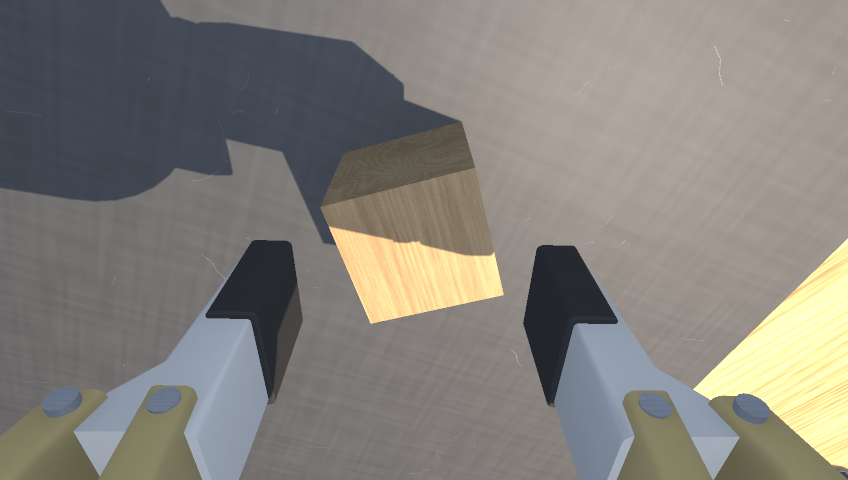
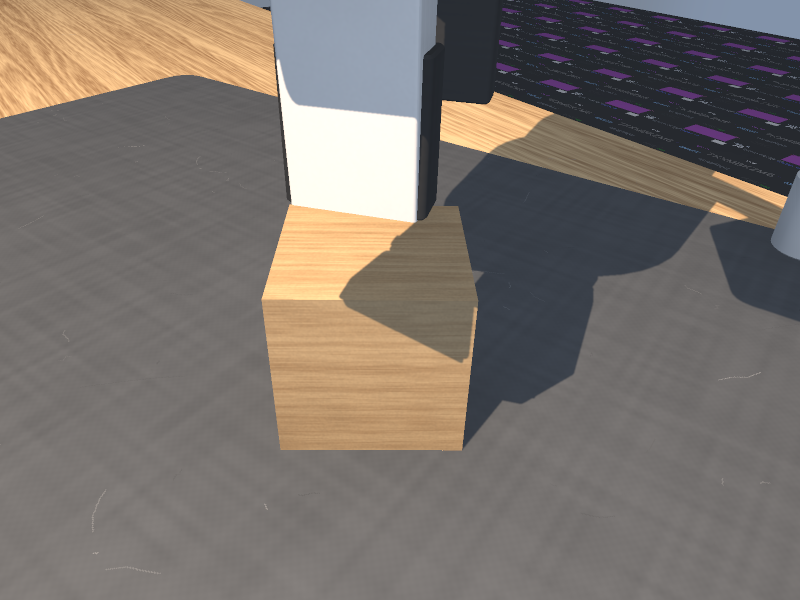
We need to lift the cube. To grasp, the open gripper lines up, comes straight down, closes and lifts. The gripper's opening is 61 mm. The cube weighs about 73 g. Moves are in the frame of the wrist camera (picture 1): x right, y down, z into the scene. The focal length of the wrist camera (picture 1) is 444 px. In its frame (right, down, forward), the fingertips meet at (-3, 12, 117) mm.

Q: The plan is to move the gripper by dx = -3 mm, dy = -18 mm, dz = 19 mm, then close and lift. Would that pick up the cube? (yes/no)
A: no

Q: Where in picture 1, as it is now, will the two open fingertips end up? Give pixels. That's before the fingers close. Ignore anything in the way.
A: (307, 217) and (506, 221)

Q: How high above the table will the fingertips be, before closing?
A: 54 mm

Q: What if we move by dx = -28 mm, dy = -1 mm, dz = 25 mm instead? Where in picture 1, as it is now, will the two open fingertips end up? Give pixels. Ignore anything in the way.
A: (230, 274) and (422, 277)

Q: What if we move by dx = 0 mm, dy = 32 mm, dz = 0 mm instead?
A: (298, 404) and (529, 406)

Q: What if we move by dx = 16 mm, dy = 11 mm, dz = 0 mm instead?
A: (357, 324) and (588, 327)

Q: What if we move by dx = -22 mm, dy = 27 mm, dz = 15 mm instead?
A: (238, 371) and (444, 373)

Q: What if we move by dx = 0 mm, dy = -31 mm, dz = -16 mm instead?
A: (277, 153) and (545, 158)

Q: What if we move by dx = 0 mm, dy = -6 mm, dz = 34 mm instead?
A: (326, 256) and (505, 259)

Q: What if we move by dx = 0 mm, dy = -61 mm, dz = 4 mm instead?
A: (301, 58) and (525, 64)

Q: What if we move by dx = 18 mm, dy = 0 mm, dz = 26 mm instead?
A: (376, 275) and (565, 278)
